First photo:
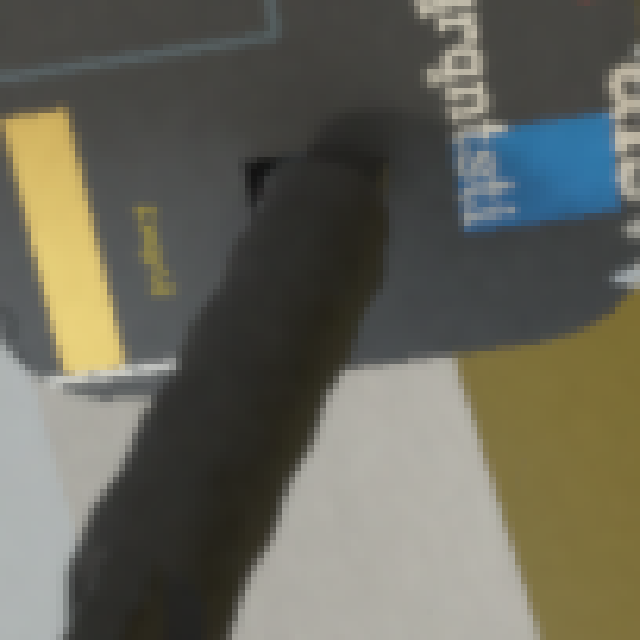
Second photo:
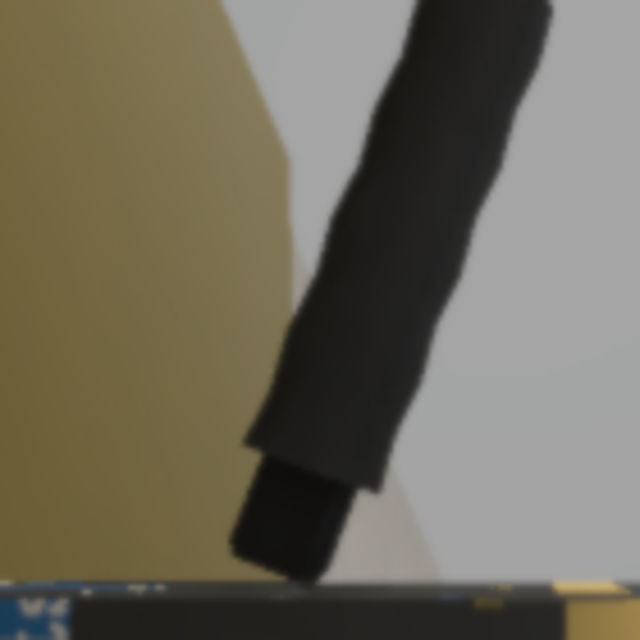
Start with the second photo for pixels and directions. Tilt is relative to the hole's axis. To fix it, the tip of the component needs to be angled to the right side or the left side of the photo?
It needs to be angled to the right side.

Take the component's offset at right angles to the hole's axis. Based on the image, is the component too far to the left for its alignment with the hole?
Yes

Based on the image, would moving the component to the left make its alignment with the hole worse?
Yes

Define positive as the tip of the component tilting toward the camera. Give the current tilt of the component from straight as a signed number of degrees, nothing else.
-3.1
